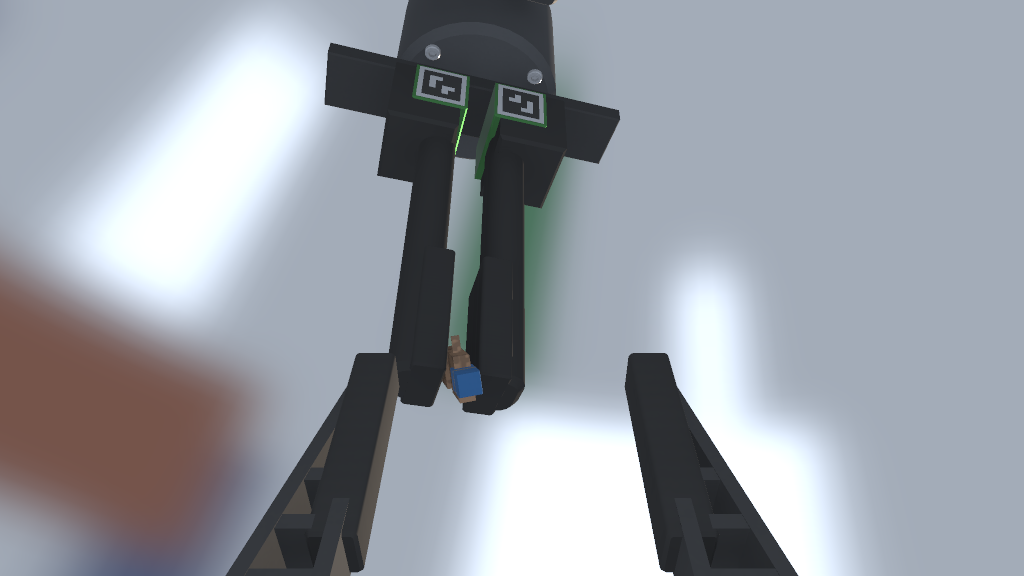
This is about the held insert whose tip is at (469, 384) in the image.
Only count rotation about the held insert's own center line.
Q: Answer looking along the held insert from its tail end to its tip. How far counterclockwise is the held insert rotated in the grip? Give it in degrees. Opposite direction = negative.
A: -18
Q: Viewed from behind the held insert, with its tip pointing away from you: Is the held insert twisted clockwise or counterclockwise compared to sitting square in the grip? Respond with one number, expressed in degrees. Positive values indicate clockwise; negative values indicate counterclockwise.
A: 18
